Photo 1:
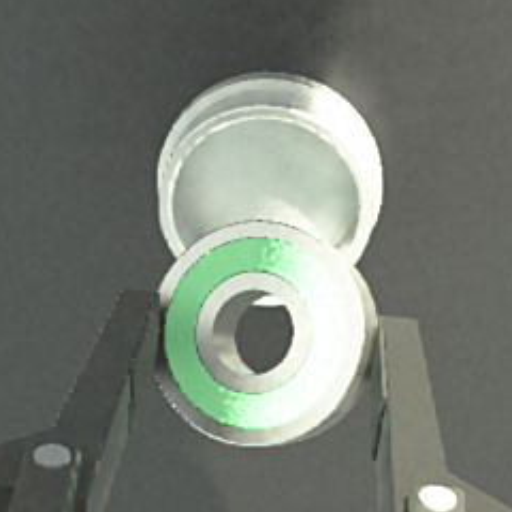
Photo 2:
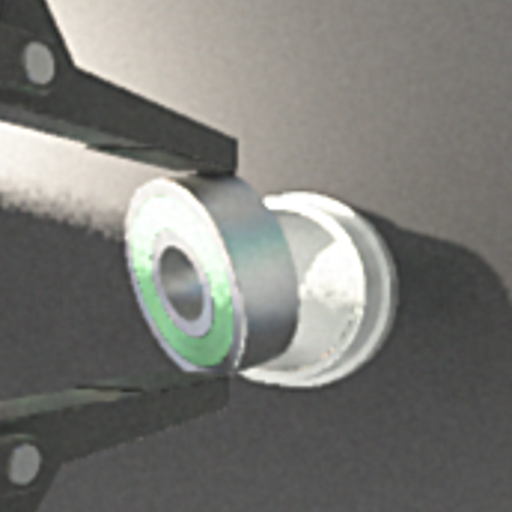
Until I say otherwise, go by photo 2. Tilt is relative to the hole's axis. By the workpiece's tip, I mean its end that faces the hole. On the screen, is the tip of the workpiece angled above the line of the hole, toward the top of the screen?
Yes

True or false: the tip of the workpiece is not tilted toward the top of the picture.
False

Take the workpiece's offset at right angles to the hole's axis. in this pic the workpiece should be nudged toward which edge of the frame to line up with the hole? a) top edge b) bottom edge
b

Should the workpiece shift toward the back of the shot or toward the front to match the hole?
Toward the back

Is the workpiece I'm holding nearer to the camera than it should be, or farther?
It's nearer than it should be.

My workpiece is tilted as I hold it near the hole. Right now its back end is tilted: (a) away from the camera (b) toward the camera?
a
